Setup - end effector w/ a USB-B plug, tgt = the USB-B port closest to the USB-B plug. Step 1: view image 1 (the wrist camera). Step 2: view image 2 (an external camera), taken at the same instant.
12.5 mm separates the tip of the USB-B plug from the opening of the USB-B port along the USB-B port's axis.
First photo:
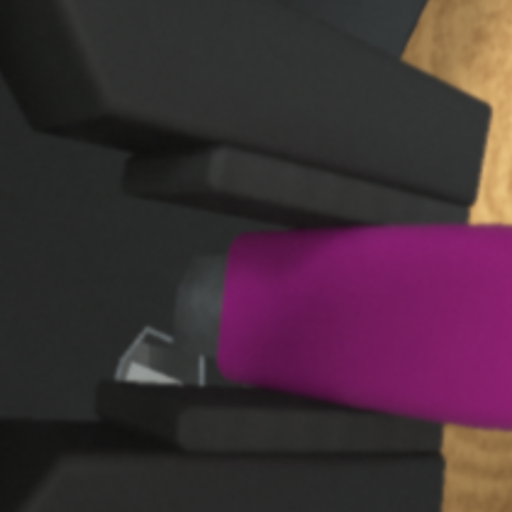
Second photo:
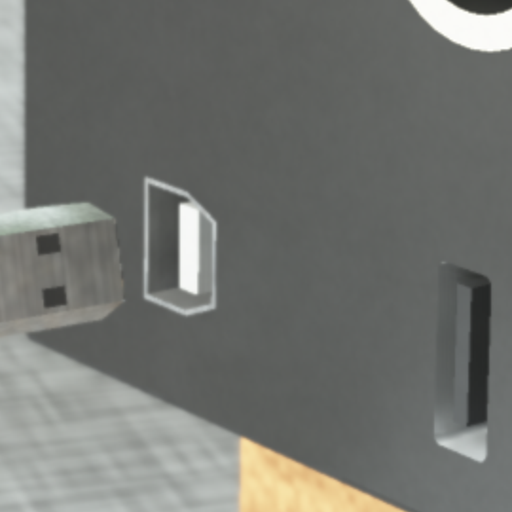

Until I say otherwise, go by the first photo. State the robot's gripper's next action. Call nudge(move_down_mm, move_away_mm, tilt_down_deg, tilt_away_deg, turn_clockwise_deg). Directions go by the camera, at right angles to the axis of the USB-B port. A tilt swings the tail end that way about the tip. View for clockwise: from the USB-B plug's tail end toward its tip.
nudge(7.3, 1.9, 1, 2, 16)
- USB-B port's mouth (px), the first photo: (159, 386)
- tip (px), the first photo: (217, 306)
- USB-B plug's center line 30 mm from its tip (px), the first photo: (437, 324)
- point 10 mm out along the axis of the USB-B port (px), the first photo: (208, 399)
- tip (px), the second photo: (92, 260)
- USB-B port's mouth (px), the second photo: (180, 251)
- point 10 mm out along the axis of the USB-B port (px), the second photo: (65, 275)
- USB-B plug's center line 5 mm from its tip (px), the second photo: (30, 270)
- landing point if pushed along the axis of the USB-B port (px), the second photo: (237, 229)
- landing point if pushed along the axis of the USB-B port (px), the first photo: (156, 299)
